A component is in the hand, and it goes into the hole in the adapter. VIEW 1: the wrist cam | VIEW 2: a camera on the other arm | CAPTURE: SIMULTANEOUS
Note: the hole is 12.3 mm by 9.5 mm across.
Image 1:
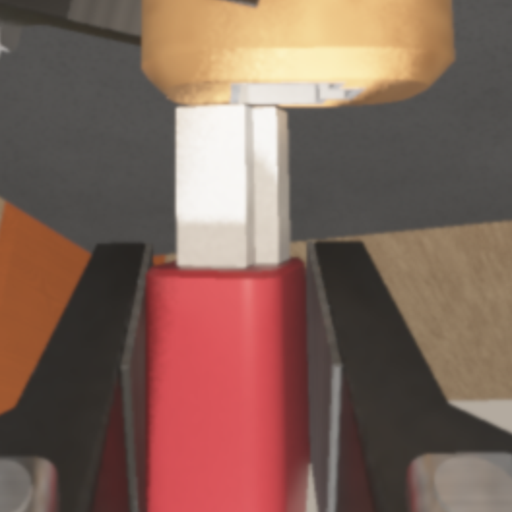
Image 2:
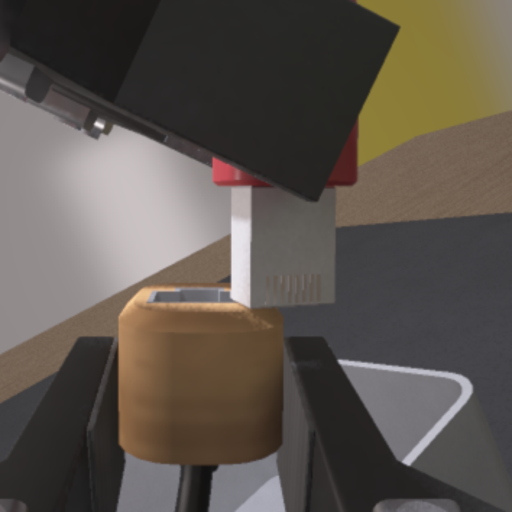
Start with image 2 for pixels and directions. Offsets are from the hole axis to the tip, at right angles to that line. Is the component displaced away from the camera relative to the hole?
No
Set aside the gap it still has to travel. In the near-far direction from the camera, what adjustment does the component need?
Move it farther from the camera.
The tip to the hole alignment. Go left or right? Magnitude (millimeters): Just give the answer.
Left, 11.0 mm
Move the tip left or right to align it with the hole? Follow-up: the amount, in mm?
Left, 11.0 mm
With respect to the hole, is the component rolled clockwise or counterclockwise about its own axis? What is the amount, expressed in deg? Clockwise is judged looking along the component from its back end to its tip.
Counterclockwise, 17°
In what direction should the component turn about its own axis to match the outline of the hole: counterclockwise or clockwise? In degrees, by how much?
Clockwise, 17°
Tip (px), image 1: (228, 110)
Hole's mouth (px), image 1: (281, 94)
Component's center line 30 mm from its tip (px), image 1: (231, 422)
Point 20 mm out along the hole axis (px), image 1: (286, 333)
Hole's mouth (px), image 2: (199, 296)
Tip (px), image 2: (281, 301)
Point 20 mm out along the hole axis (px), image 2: (199, 151)
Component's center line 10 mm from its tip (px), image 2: (282, 225)
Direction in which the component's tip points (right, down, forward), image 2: [0.00, 1.00, 0.04]
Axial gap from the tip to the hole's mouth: 0.2 mm
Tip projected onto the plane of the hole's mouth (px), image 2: (281, 303)
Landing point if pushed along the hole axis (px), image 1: (228, 108)
